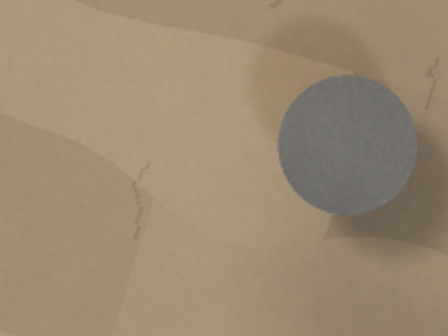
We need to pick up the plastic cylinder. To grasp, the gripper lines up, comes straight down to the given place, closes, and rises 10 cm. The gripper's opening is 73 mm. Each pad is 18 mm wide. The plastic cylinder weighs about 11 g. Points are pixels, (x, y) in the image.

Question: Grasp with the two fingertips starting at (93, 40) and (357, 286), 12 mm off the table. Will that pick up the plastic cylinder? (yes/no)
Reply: no
